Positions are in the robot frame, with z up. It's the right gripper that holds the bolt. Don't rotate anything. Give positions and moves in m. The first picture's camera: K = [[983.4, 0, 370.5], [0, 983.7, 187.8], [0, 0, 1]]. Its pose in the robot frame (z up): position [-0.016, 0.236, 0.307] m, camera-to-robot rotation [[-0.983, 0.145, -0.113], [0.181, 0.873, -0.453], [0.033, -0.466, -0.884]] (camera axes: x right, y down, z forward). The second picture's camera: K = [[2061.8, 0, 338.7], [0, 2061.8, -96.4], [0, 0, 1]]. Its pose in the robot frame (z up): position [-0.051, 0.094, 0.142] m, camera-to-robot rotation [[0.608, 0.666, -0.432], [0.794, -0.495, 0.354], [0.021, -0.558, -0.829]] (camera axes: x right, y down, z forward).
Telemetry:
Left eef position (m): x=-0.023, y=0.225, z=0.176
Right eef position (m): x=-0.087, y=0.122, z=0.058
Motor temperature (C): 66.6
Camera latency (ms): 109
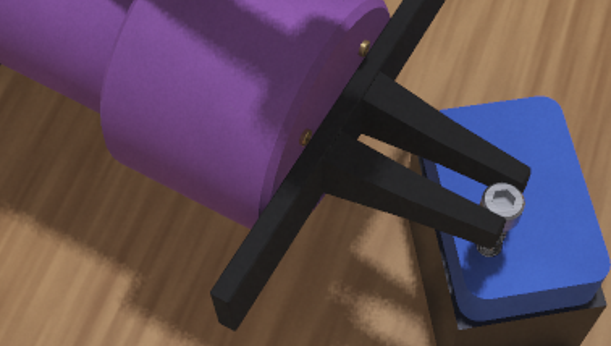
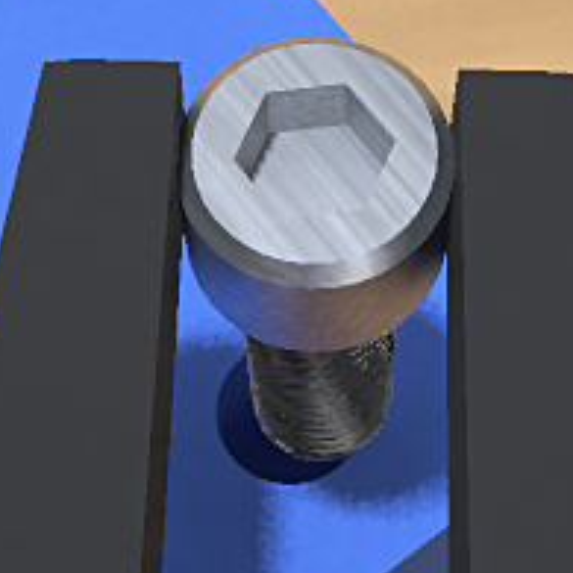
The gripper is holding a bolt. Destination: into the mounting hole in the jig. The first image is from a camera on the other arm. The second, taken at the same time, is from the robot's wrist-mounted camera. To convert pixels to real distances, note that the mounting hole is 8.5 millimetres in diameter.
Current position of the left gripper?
x=-0.023, y=0.225, z=0.176
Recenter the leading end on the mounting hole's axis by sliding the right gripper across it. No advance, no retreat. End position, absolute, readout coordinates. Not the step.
x=-0.088, y=0.121, z=0.058
